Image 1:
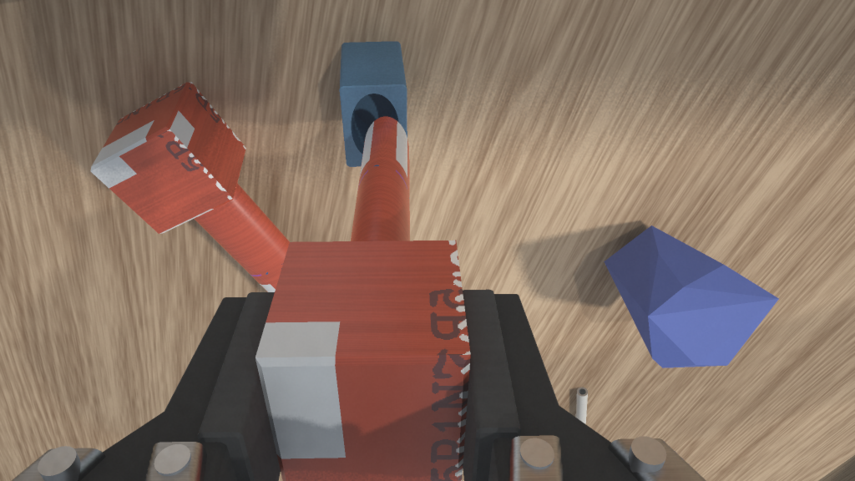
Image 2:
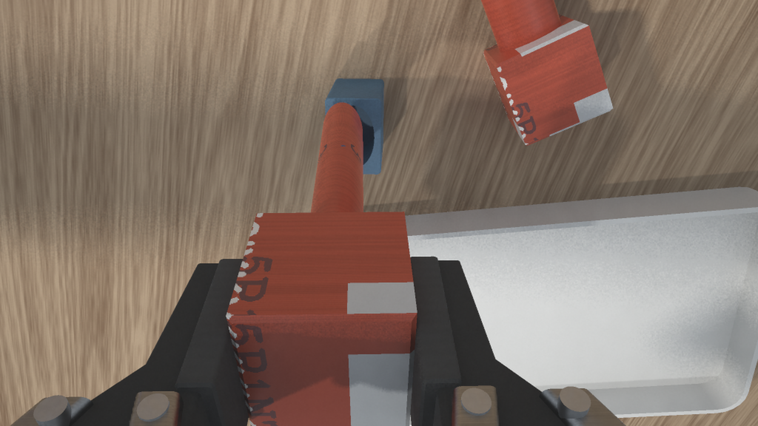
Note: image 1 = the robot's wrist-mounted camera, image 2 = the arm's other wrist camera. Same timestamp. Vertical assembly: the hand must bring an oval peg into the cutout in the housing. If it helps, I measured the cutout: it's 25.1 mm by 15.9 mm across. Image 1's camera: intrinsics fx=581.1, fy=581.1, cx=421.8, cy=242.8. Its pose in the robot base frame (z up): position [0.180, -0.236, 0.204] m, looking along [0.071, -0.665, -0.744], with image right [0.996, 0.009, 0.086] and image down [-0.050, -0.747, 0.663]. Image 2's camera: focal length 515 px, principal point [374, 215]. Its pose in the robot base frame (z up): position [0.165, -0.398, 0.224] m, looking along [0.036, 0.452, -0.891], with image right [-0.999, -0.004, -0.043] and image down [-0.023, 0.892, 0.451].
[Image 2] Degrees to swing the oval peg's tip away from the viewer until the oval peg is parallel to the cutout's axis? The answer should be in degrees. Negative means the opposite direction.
6
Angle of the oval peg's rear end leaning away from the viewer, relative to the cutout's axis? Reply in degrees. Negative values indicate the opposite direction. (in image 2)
6
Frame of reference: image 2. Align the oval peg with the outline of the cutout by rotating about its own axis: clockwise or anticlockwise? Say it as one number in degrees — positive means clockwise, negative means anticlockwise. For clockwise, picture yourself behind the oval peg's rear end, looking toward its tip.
0
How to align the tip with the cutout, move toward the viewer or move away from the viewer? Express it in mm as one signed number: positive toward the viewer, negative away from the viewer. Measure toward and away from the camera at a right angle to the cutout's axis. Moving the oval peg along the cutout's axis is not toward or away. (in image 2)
-3.2
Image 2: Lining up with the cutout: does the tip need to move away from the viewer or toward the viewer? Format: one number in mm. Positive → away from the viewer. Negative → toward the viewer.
3.2
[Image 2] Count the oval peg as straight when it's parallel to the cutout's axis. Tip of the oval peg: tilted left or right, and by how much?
Left by 6°
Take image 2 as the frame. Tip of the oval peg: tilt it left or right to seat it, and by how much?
Right by 6°
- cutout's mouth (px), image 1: [375, 128]
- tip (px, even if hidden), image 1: [386, 150]
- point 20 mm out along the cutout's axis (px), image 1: [376, 162]
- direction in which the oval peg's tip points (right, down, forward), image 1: [-0.02, -0.56, 0.83]
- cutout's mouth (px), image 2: [353, 137]
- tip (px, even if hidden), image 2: [342, 132]
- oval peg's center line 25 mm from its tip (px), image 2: [340, 164]
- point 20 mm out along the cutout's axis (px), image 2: [349, 155]
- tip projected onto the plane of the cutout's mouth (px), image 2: [344, 126]
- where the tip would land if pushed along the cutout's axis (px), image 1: [385, 139]
